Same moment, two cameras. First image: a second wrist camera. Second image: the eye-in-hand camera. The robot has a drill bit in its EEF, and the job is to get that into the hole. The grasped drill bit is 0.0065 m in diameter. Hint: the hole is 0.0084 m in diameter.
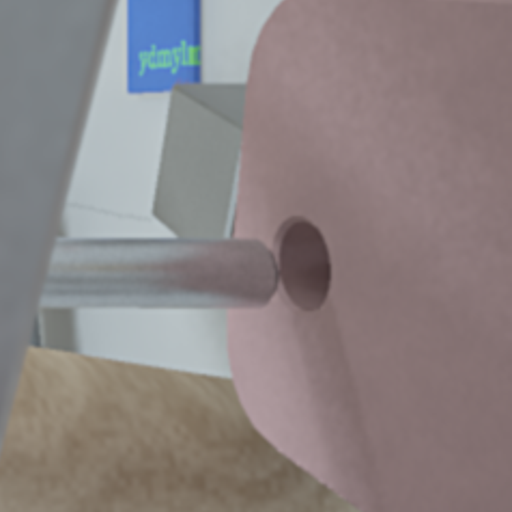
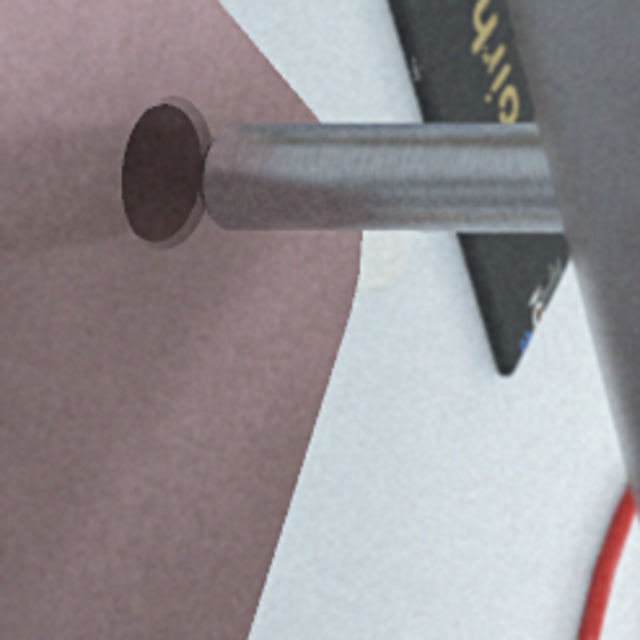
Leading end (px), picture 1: (262, 273)
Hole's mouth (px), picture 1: (299, 265)
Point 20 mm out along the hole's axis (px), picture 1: (87, 266)
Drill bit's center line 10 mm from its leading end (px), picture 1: (155, 272)
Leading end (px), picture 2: (223, 176)
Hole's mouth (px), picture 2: (169, 172)
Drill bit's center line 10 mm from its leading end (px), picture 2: (387, 176)
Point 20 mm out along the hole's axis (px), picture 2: (494, 173)
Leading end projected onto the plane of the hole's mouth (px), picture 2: (161, 176)
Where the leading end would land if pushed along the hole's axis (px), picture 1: (302, 273)
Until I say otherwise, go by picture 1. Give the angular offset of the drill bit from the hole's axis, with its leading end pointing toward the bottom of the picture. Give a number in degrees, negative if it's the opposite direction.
0
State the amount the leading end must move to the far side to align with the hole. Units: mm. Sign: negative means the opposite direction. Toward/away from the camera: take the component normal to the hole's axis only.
0.4
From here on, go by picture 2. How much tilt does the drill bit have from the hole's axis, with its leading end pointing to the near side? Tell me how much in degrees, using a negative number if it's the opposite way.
0
